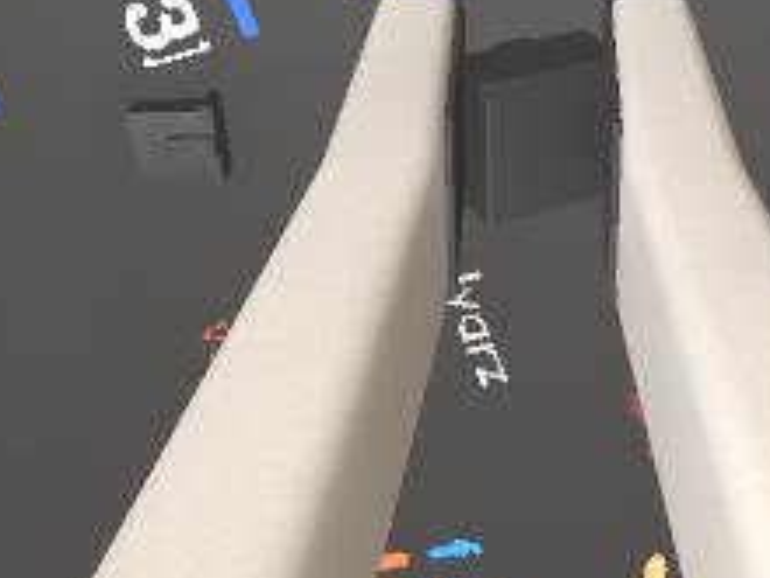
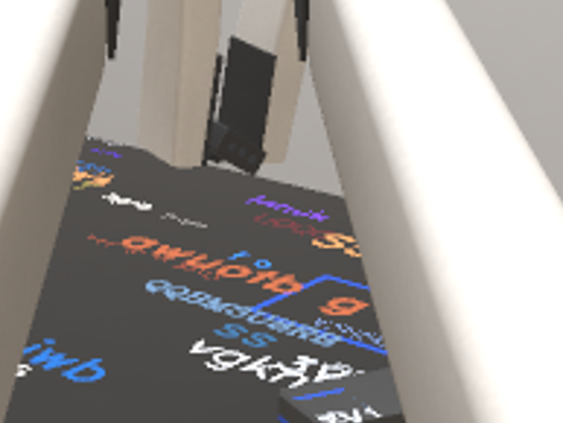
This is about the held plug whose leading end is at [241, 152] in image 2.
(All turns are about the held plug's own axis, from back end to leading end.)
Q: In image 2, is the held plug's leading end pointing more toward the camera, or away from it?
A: Toward
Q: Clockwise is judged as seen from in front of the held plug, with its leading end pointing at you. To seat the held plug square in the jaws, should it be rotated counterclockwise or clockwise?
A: Counterclockwise
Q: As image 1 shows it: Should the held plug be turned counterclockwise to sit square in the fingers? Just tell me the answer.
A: No
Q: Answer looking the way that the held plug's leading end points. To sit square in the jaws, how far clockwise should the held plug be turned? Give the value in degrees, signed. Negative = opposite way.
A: 29
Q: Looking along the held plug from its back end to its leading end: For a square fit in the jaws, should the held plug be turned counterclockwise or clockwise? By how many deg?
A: Clockwise, 29°
